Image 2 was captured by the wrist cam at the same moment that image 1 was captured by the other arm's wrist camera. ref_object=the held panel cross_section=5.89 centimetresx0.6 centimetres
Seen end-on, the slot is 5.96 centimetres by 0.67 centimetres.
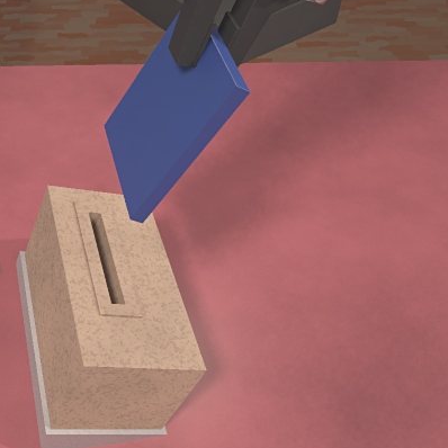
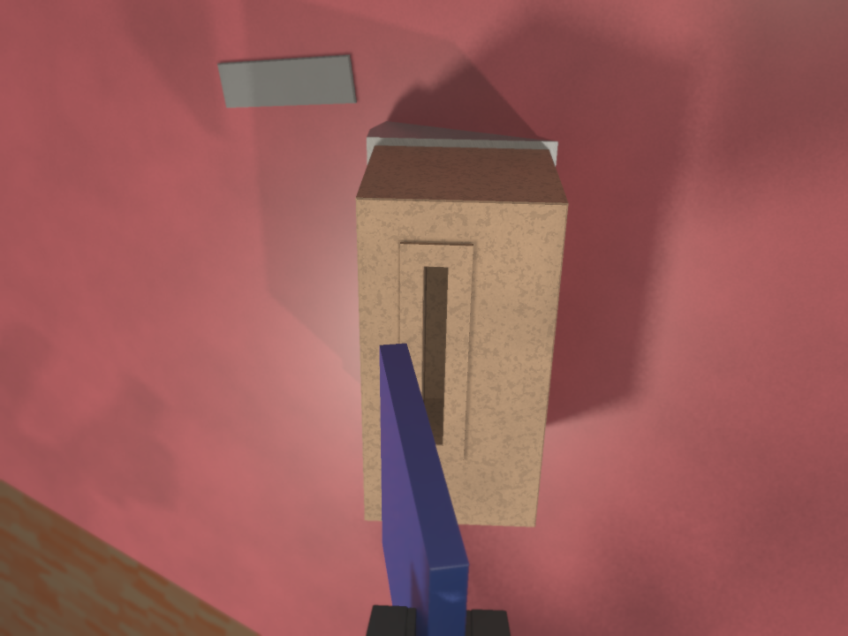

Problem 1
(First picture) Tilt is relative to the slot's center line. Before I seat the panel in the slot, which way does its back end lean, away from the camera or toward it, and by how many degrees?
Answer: Away from the camera, by 3.8 degrees.
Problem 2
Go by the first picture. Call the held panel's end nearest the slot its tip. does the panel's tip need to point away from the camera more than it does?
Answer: yes
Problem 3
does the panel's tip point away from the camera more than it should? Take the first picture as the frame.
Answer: no
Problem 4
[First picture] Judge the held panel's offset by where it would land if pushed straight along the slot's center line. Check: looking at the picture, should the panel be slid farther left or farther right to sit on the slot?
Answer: Farther right
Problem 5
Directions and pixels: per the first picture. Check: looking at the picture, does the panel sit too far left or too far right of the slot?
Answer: Too far left
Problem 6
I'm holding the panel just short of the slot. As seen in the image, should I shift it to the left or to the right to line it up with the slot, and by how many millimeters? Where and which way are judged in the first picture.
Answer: To the right, 8.6 mm
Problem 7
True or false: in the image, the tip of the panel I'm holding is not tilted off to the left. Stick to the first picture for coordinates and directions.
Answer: False
